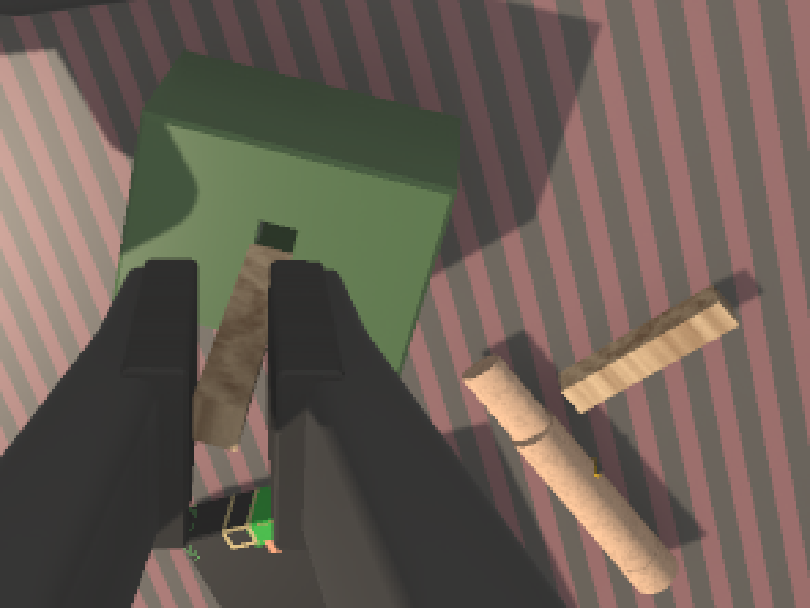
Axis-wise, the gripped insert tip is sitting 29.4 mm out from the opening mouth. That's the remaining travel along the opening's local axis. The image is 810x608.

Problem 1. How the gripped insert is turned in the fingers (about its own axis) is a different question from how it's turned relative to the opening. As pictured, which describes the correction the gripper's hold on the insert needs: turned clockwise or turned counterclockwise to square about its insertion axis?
It needs to be turned counterclockwise.

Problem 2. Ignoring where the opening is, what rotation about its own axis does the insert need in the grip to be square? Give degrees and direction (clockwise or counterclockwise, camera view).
9° counterclockwise

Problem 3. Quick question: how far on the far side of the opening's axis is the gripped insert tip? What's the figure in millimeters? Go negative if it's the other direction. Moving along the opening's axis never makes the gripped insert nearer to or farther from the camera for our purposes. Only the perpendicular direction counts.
-13.4

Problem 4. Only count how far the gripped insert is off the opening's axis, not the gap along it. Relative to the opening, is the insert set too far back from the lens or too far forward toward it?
Too far forward toward the lens, 13.4 mm.

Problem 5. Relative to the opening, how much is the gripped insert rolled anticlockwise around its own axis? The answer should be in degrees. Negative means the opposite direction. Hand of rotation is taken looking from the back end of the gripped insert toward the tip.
0
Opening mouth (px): [275, 242]
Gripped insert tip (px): [267, 266]
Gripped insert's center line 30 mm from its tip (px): [229, 379]
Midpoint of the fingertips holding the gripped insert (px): [233, 335]
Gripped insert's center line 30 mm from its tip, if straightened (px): [229, 379]
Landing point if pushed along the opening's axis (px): [294, 184]
